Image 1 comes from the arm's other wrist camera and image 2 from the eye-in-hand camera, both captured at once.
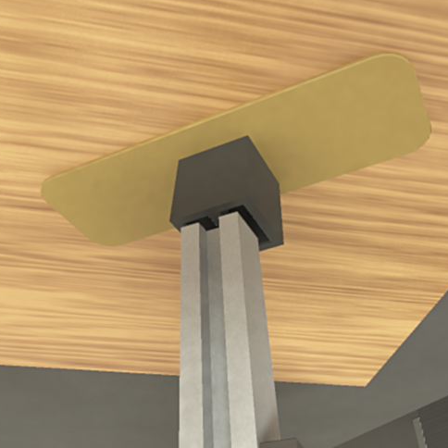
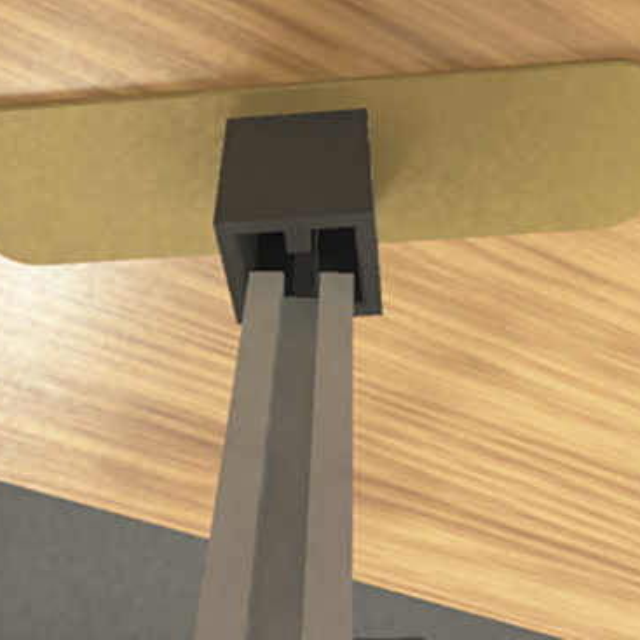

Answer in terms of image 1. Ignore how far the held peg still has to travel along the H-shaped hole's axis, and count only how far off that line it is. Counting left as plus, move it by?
-2.3 mm
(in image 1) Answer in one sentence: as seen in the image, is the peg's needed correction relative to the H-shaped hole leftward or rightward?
Its needed correction is rightward.
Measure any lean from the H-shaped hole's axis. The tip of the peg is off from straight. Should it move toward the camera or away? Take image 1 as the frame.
away
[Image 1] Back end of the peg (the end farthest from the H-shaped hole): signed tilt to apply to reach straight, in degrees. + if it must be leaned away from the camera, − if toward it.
-7.0°
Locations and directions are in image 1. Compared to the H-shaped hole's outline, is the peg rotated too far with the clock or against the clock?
with
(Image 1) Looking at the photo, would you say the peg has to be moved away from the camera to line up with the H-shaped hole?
Yes
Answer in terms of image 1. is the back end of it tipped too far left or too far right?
right
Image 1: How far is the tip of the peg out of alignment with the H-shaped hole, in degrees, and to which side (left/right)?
5.1 degrees, left
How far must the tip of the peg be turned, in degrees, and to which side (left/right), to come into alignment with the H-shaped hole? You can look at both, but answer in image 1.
5.1 degrees, right
